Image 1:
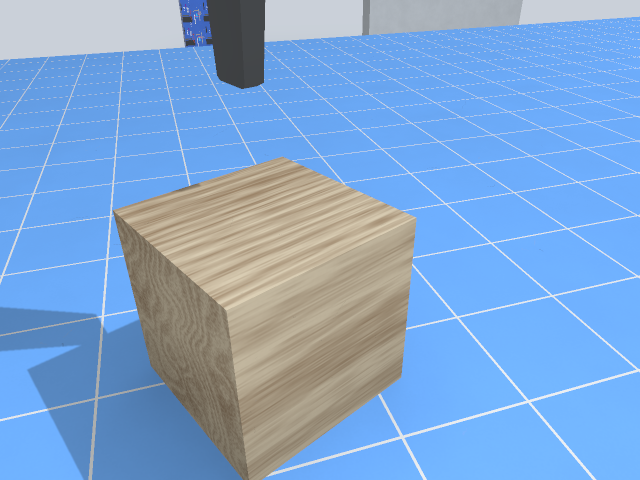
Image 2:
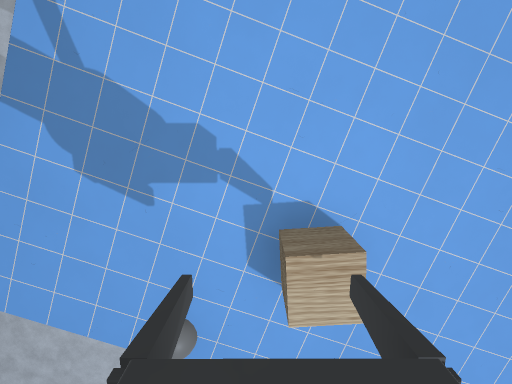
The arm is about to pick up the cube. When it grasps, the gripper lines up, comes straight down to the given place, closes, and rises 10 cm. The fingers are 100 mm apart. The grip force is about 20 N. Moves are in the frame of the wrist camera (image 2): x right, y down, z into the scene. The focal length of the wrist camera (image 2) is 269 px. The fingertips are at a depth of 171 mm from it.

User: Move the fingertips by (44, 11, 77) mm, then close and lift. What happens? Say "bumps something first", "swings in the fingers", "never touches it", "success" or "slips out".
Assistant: success

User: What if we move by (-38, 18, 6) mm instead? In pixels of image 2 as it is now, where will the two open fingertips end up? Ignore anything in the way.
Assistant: (136, 310) and (288, 310)

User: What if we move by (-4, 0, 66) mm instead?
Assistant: (205, 259) and (319, 259)

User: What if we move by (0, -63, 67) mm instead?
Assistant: (210, 187) and (323, 187)

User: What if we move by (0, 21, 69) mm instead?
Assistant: (210, 282) and (323, 281)
